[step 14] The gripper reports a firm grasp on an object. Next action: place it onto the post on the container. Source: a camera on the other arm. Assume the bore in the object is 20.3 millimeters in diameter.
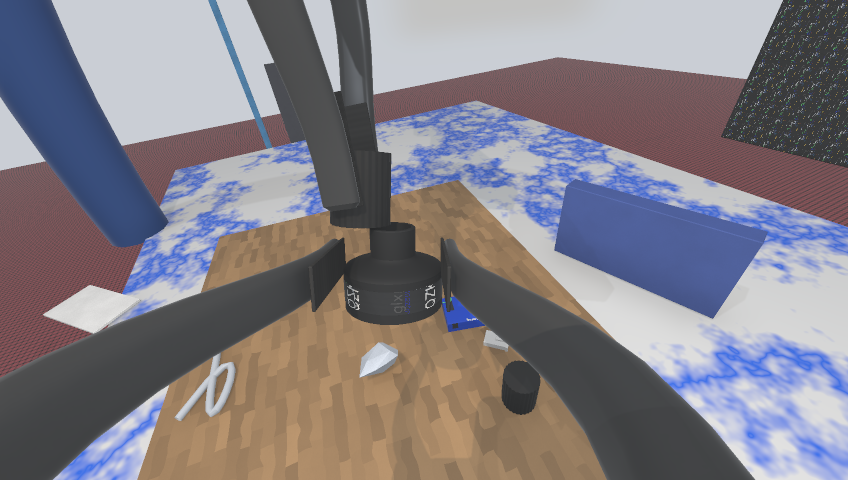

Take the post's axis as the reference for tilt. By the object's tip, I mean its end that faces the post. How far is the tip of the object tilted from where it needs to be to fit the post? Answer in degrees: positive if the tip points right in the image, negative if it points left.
-2°
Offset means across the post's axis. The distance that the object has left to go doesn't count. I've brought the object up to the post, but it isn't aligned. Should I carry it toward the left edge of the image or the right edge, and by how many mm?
The right edge, 13 mm
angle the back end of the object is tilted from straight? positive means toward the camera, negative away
-3°
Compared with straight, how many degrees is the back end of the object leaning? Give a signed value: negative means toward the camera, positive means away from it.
+3°
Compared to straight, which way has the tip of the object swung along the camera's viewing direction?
Toward the camera
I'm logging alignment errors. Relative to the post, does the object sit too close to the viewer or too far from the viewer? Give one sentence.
It sits too far from the viewer.
